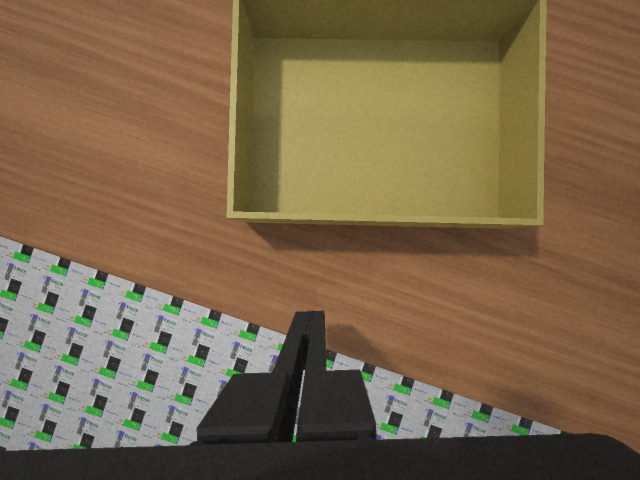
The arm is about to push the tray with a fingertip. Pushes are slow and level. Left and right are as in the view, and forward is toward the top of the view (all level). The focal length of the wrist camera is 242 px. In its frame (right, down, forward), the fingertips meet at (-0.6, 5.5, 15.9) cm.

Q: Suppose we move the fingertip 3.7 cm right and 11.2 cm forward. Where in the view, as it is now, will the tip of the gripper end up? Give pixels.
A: (366, 154)

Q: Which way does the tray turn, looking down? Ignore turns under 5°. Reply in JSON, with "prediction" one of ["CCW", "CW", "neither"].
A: {"prediction": "neither"}

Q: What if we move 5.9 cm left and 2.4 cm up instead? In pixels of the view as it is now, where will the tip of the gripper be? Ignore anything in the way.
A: (202, 338)

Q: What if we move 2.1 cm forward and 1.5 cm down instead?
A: (311, 288)
